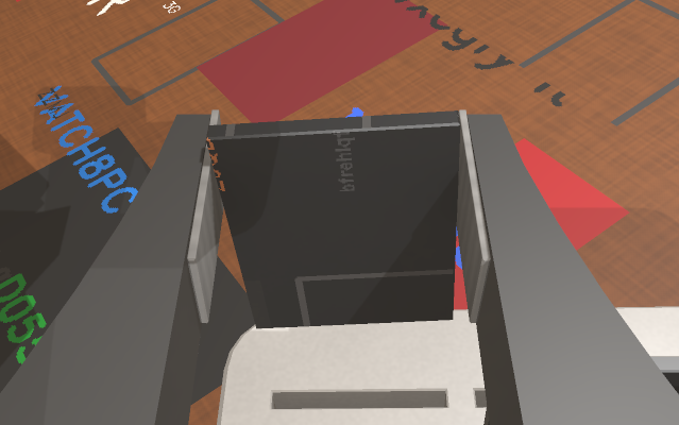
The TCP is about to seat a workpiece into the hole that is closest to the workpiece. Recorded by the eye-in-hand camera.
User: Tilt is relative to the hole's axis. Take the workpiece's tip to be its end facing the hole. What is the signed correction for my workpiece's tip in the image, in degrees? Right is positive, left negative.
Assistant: -2°
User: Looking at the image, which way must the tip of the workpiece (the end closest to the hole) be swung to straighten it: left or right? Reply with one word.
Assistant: left
